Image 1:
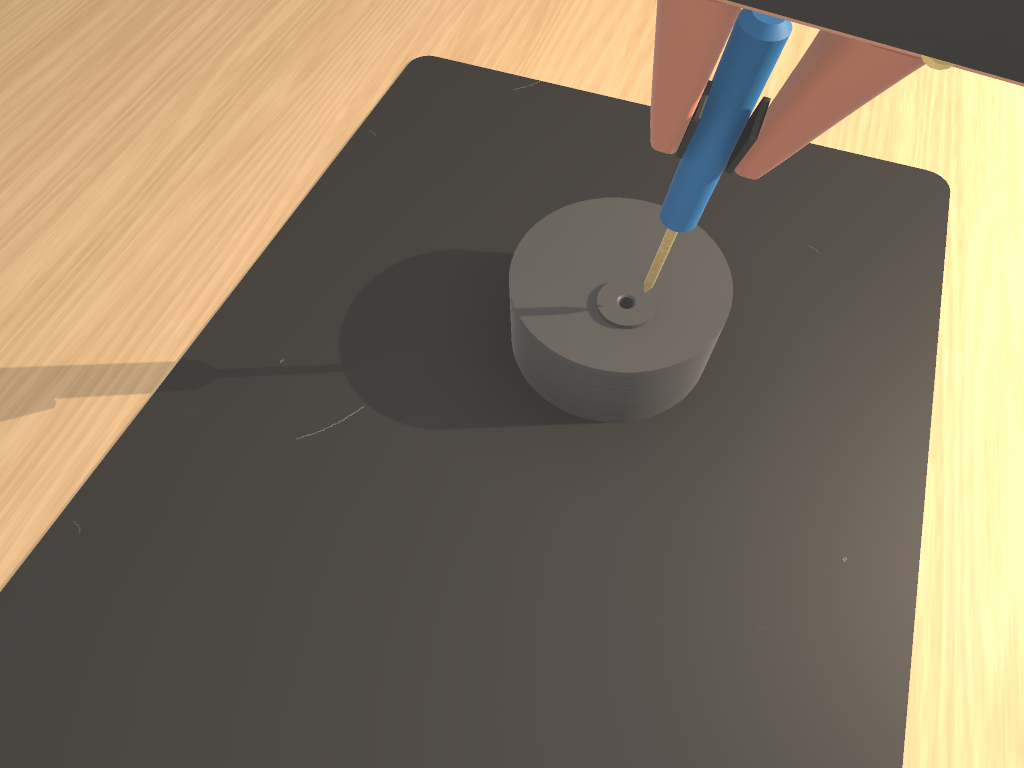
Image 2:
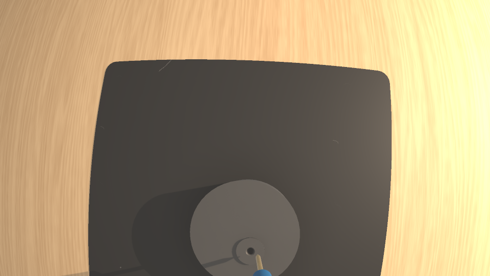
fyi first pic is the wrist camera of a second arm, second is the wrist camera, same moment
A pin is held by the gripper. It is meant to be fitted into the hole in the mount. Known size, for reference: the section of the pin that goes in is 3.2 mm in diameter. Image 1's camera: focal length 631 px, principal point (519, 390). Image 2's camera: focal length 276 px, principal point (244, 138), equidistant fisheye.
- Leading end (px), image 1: (645, 292)
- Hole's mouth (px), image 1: (626, 301)
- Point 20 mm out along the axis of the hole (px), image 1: (634, 262)
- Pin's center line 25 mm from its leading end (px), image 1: (665, 245)
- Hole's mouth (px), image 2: (250, 251)
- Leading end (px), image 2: (257, 254)
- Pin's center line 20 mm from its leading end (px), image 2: (259, 265)
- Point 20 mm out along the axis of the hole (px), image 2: (248, 259)
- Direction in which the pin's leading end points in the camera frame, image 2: [-0.02, 0.07, 1.00]
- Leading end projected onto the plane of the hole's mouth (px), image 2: (257, 251)
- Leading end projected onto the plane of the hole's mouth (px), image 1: (641, 305)

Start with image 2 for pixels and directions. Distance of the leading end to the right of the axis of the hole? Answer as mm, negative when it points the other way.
5

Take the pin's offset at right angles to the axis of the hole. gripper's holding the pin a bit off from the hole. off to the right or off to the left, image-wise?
to the right

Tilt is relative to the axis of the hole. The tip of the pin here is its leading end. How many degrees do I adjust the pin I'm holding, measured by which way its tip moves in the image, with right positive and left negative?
6°

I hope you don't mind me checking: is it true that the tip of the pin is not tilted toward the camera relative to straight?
No

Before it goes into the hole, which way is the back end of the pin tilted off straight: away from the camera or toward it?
The back end is tilted 3° away from the camera.

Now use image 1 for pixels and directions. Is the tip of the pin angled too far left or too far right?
Too far left

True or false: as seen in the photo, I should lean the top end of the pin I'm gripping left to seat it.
True
